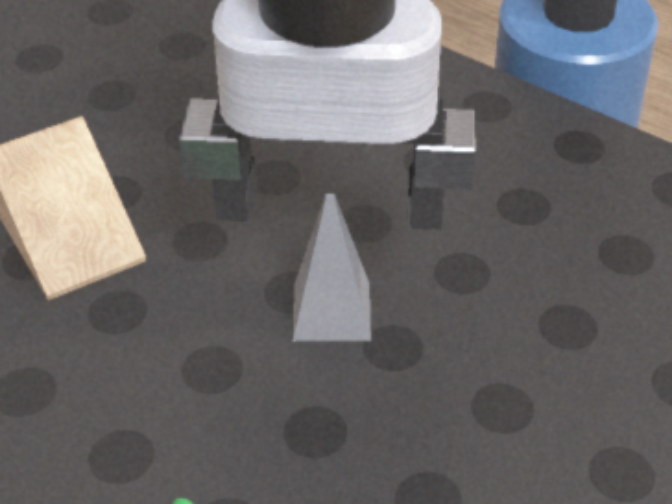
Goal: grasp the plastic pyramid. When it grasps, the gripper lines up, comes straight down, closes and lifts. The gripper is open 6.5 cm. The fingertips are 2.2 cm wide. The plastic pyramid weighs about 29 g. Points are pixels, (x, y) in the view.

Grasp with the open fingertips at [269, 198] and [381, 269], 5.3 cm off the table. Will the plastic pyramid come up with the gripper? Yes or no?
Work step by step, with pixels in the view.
Way in: clear.
The fingers overlap it by 1.9 cm from their tips.
Width at the pads: 1.5 cm
Once gripped, the pads press on it about 15° from head-on.
Weight: about 29 g
Center of mass: [331, 281], 0.0 cm horizontally from the middle of where it's gripped
The pads can hold that.
Answer: Yes
